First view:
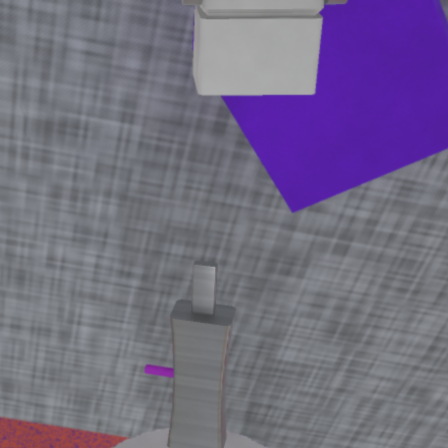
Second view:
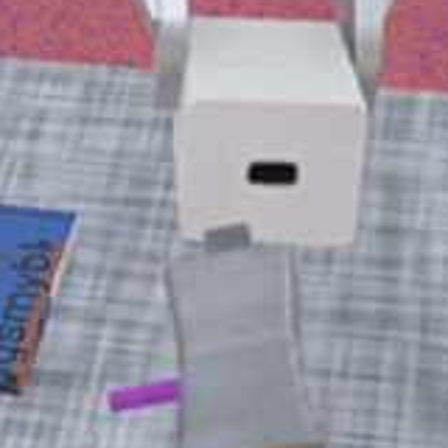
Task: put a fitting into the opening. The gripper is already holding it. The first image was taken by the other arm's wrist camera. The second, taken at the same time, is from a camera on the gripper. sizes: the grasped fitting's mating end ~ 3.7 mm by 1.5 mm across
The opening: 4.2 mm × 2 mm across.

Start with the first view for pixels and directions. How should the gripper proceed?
Tilt the fitting's back end 4 degrees closer to the camera, pivoting on its tip. Turn it 15 degrees clockwise, as seen from its back end. Shift the fitting 0.52 cm right and 0.57 cm farther from the camera. Then slide it straight in.
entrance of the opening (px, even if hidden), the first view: (251, 82)
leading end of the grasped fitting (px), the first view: (205, 263)
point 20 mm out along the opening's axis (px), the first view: (242, 214)
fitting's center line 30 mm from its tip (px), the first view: (198, 417)
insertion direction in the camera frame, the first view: [-0.01, -0.85, -0.52]
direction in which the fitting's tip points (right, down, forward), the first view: [-0.01, -0.82, -0.58]
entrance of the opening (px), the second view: (272, 173)
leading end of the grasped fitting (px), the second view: (227, 233)
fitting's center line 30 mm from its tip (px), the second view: (249, 445)
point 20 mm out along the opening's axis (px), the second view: (290, 265)
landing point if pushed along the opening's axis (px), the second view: (212, 117)
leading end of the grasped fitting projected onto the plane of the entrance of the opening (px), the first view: (213, 91)
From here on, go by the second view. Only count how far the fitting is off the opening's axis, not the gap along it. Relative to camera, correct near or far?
Far
